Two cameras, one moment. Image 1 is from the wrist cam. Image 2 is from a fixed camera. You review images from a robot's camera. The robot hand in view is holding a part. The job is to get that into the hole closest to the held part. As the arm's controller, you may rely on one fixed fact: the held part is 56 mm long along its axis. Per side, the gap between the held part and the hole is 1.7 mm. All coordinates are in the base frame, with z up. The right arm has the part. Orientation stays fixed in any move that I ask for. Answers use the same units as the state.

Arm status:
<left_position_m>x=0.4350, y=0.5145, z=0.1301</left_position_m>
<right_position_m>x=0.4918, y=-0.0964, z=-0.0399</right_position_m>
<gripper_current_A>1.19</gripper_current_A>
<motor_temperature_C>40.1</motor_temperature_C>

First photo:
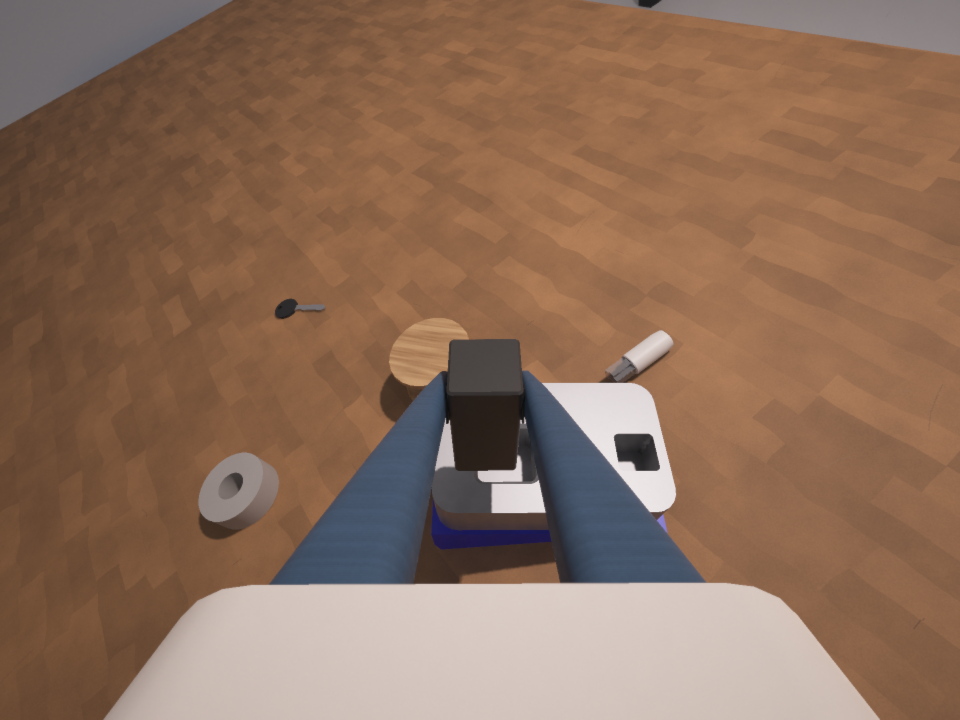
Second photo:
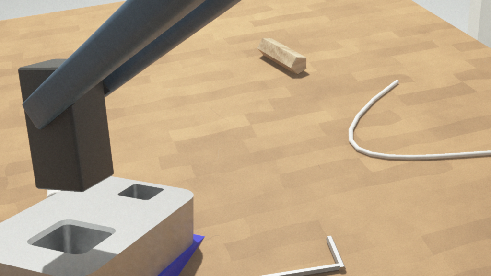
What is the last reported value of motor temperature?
40.1 C

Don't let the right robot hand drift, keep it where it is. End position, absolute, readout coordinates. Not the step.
x=0.4918, y=-0.0964, z=-0.0399
